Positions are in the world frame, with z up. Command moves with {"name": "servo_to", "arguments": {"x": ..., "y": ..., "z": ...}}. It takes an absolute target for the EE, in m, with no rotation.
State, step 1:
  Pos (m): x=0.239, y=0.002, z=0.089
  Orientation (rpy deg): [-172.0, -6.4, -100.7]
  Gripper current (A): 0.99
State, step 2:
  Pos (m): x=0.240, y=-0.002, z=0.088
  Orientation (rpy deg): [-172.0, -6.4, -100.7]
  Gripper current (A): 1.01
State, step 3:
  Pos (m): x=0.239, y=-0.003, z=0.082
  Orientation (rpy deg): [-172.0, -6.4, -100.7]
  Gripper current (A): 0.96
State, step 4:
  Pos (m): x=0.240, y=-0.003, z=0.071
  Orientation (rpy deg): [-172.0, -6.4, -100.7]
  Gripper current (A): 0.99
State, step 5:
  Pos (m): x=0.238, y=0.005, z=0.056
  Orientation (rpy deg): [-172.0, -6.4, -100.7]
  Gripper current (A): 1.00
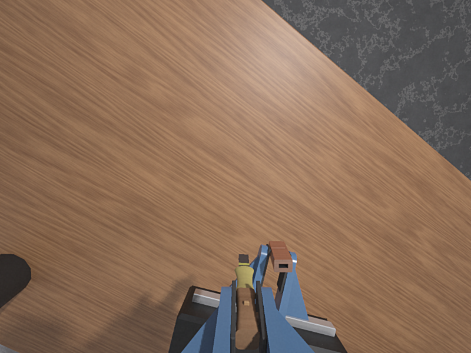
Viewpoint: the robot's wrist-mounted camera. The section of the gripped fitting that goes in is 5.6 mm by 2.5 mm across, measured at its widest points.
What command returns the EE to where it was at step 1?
{"name": "servo_to", "arguments": {"x": 0.239, "y": 0.002, "z": 0.089}}
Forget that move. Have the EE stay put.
{"name": "servo_to", "arguments": {"x": 0.238, "y": 0.005, "z": 0.056}}
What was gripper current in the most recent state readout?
1.00 A
